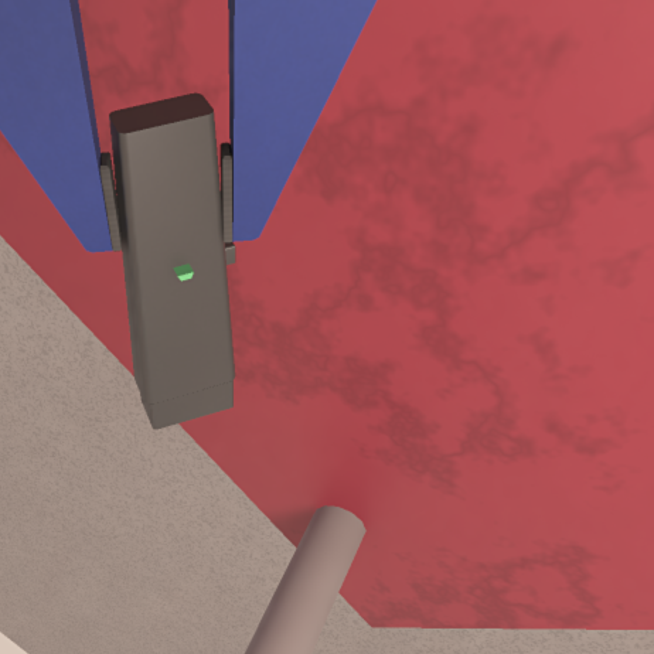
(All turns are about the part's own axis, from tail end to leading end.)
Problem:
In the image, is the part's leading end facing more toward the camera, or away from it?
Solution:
away

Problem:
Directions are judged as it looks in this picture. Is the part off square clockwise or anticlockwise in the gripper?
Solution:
anticlockwise
